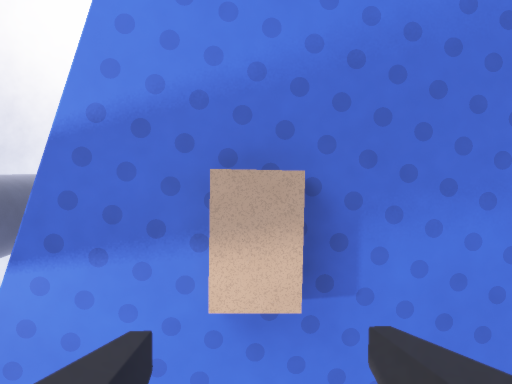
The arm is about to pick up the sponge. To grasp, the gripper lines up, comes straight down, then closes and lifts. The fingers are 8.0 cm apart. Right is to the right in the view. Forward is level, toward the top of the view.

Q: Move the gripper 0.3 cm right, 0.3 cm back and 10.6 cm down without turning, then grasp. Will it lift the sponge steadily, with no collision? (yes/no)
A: no
